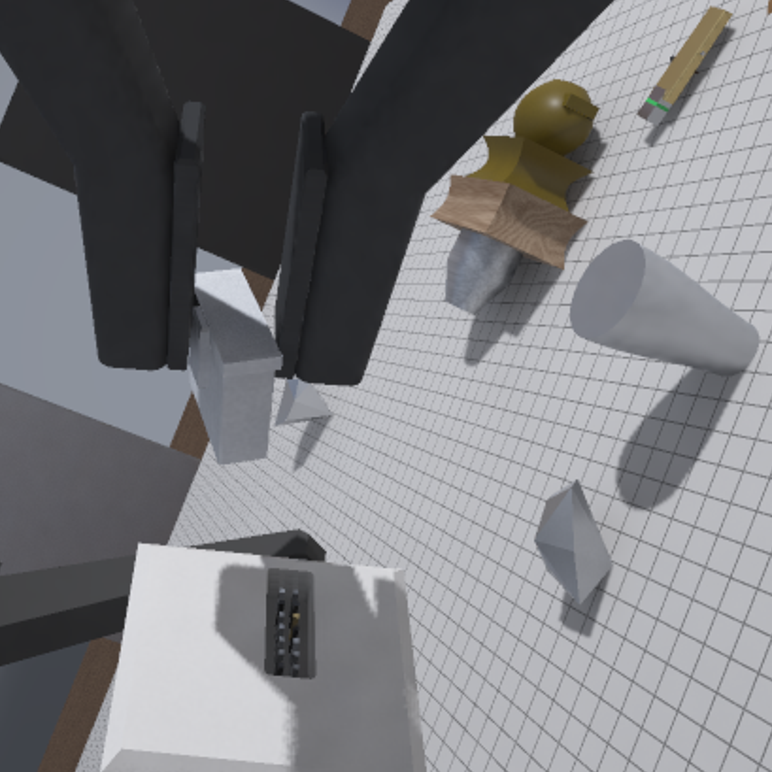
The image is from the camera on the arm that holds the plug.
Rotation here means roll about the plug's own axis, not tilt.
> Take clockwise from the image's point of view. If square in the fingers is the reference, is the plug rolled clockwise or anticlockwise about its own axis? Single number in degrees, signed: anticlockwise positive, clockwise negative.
17
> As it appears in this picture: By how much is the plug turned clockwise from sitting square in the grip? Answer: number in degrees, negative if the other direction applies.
-17
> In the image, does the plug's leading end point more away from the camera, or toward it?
away
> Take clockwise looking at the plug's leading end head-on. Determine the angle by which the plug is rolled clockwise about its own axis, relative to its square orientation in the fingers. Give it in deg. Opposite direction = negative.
17
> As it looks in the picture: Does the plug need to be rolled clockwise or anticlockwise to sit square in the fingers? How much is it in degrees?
clockwise, 17°
